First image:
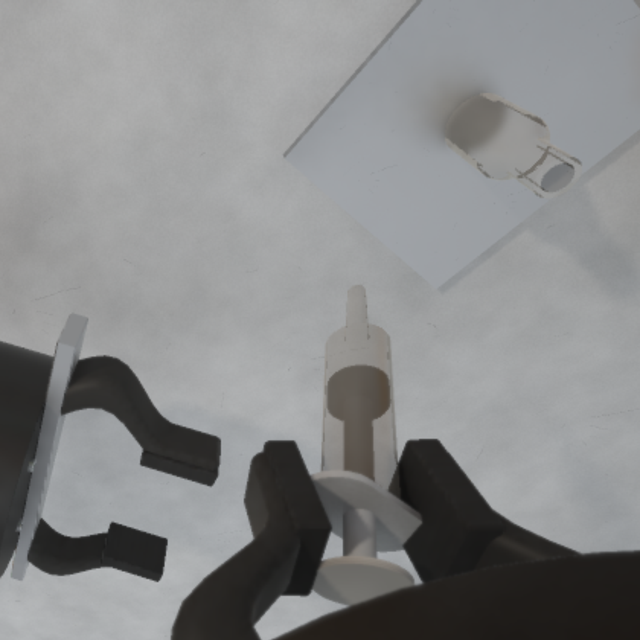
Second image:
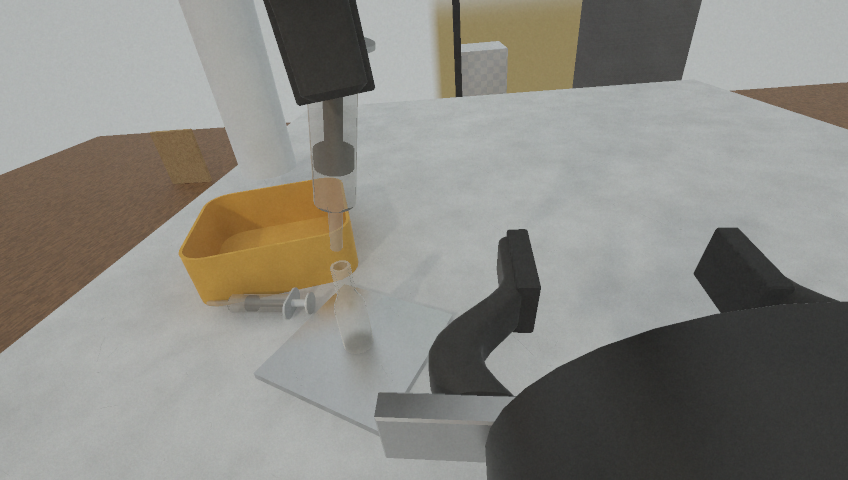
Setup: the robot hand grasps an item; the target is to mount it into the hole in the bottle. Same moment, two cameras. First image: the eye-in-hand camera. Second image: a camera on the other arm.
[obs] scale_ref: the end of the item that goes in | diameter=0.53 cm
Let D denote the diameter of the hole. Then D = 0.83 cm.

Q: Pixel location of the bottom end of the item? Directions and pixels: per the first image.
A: (356, 291)
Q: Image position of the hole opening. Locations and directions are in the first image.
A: (557, 178)
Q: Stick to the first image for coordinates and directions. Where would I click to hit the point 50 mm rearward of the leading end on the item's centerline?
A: (358, 436)
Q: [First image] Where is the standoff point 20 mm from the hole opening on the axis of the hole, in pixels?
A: (593, 201)
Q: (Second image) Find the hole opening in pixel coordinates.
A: (340, 266)
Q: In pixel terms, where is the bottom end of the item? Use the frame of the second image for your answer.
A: (336, 247)
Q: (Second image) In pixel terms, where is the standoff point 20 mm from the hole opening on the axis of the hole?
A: (333, 237)
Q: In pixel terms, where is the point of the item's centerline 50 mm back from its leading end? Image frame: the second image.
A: (333, 119)
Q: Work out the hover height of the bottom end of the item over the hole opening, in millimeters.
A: 53 mm
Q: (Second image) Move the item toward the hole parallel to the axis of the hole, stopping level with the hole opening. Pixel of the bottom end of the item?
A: (360, 345)
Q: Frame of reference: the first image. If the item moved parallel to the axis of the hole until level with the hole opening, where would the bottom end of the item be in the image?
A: (318, 216)
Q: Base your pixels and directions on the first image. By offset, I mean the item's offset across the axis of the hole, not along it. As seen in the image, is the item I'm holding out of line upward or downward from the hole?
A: downward
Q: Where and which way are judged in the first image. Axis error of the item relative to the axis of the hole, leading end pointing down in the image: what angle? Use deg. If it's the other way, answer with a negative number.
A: -11
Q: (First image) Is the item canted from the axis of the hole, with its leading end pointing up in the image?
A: yes
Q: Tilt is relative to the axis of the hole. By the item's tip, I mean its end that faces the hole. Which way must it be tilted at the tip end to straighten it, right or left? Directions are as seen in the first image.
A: left
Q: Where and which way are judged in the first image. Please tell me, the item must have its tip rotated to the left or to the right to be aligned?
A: To the left.
